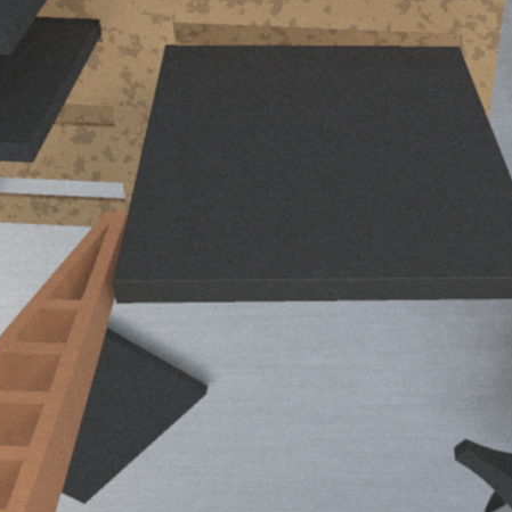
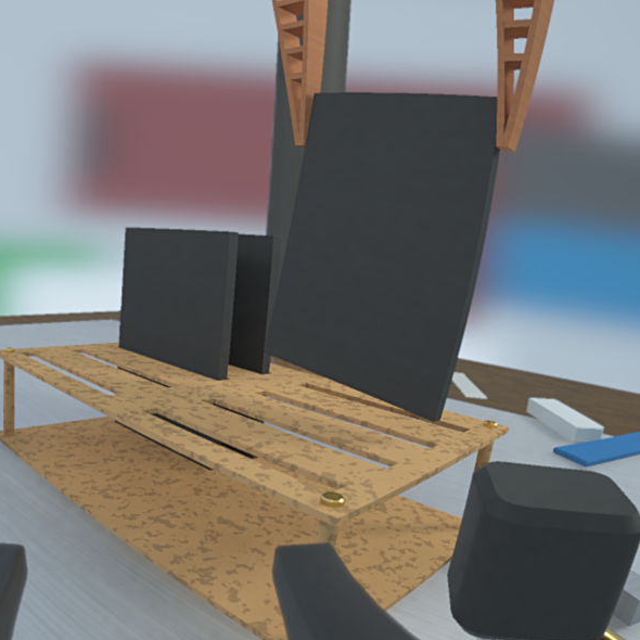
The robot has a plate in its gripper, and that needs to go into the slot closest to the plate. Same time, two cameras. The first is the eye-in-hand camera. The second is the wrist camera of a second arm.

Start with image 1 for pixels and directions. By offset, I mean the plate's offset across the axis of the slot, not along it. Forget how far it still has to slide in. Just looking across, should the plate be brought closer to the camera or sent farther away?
farther away
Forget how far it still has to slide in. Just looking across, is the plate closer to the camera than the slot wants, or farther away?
closer
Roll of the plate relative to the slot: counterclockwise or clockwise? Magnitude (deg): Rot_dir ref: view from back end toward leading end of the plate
0°
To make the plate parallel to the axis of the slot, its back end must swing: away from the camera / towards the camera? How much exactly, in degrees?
5° away
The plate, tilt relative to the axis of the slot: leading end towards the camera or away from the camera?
away
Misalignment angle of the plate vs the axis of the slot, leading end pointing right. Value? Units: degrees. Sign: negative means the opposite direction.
-5
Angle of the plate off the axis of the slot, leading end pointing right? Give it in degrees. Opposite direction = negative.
-5
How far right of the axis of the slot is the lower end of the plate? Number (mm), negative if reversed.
-0.3
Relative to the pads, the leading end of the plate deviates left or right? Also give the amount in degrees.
4° left
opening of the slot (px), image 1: (316, 40)
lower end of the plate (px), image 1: (313, 54)
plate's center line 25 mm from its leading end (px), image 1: (317, 100)
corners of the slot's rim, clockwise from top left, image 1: (172, 22), (462, 35), (459, 58), (174, 46)
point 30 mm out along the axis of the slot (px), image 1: (307, 100)
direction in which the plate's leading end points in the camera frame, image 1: [-0.06, -0.58, 0.81]
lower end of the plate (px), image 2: (344, 383)
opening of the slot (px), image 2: (337, 416)
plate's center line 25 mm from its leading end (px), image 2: (362, 308)
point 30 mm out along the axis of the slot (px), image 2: (348, 324)
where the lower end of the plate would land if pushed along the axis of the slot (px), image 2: (340, 415)
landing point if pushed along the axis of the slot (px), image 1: (316, 34)
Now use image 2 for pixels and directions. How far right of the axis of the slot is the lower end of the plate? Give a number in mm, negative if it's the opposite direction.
0.9
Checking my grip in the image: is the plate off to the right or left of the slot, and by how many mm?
Right, 0.9 mm
